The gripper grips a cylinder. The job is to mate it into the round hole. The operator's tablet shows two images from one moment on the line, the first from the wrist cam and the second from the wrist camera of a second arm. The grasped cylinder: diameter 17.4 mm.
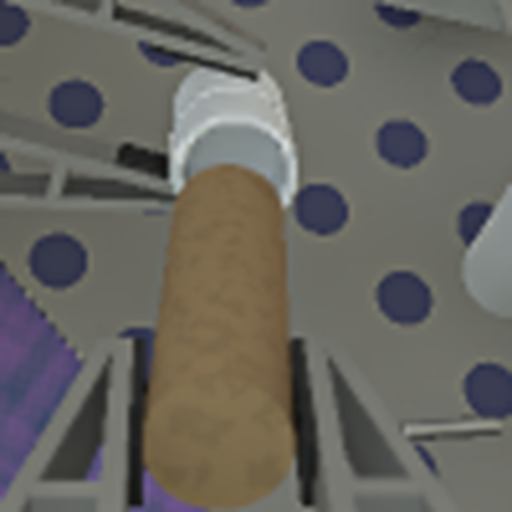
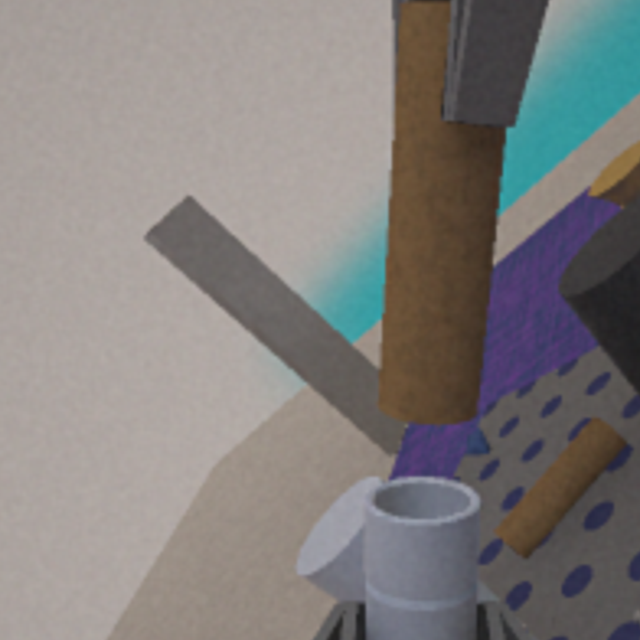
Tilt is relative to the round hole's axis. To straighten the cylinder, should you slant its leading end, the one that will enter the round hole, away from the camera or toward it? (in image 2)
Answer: toward
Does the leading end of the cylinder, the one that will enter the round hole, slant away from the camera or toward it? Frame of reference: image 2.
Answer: away
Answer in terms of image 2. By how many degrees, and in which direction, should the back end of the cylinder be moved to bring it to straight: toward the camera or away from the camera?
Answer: 2°, away from the camera
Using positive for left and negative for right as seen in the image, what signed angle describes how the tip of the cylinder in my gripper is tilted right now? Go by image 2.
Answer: 4°
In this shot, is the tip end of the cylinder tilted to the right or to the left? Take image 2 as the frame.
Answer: It's tilted to the left.
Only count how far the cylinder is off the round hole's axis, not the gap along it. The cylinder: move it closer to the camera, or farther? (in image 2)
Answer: Farther
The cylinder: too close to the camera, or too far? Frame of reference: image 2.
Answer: Too close
